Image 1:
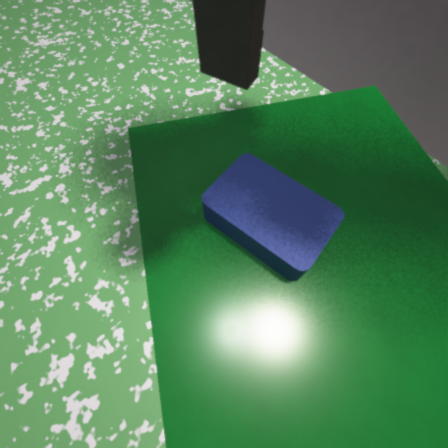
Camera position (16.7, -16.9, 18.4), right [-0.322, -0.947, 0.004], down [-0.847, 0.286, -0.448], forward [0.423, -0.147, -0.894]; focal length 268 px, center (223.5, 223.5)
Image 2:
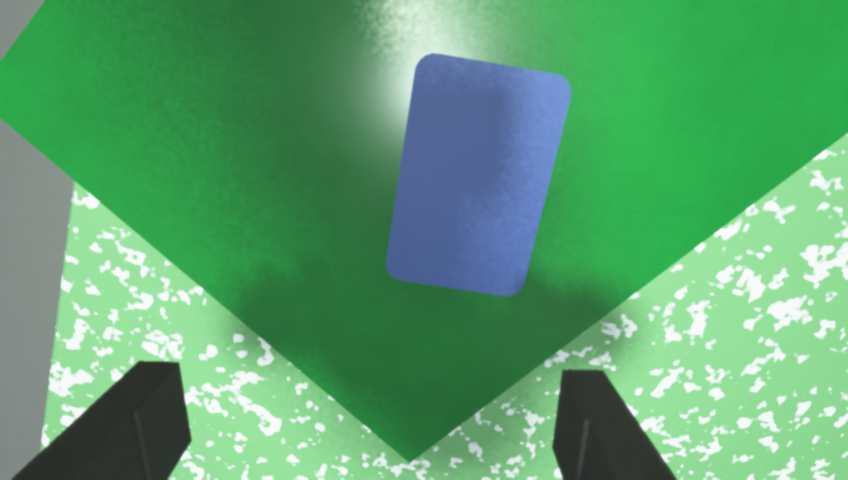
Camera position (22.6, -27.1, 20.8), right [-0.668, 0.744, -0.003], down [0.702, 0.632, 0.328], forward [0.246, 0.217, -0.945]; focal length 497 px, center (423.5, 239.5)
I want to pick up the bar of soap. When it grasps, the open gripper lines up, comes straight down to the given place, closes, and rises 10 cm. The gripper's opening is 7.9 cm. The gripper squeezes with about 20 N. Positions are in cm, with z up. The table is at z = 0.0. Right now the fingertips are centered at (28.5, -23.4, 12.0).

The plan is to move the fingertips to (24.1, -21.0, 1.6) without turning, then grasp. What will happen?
A finger hits the bar of soap on the way in.

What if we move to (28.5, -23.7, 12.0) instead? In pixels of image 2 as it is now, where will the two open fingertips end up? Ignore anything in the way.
(173, 393) and (546, 401)
